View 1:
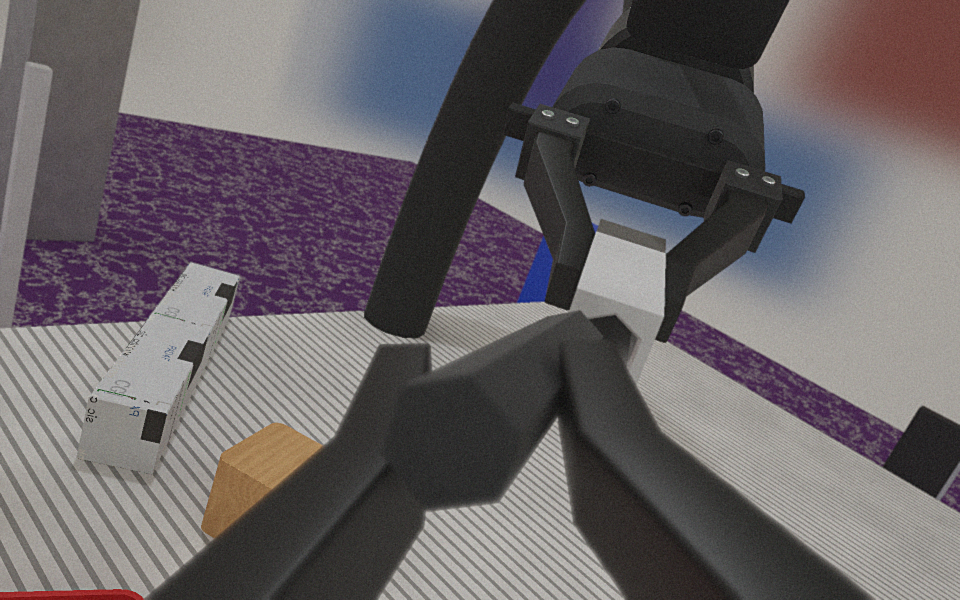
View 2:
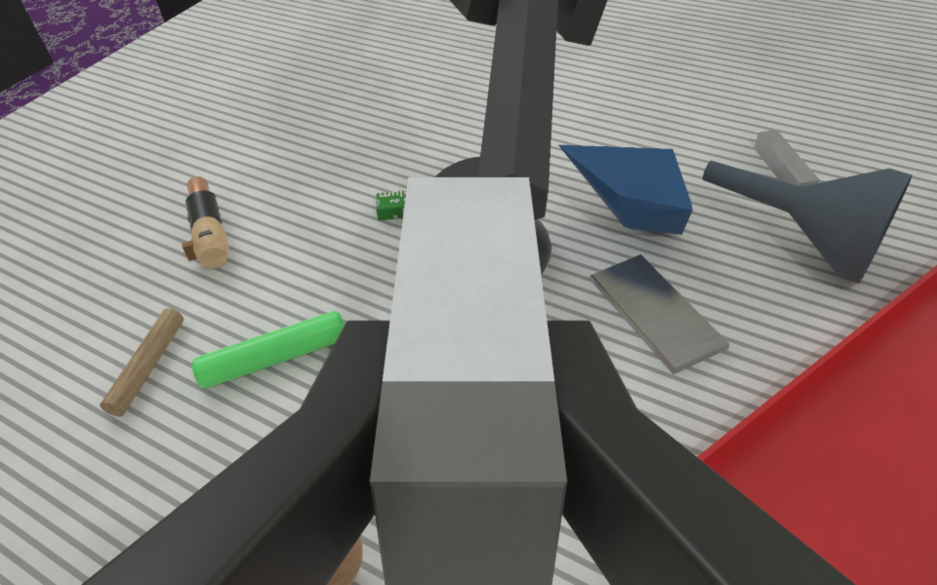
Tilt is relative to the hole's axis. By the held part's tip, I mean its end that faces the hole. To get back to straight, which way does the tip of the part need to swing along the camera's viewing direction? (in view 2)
Toward the camera
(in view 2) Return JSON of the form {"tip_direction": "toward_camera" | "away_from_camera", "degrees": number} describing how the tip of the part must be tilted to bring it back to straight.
{"tip_direction": "toward_camera", "degrees": 17}
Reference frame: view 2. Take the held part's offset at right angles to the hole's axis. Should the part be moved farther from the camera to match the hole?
Yes
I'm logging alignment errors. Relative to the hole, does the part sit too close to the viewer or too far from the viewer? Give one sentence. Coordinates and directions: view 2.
It sits too close to the viewer.
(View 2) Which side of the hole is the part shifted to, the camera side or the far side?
The camera side, 1 mm.
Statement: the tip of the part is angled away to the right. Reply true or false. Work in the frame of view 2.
false
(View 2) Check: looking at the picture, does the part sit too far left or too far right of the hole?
Too far right
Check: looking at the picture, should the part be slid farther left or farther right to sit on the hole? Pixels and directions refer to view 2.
Farther left
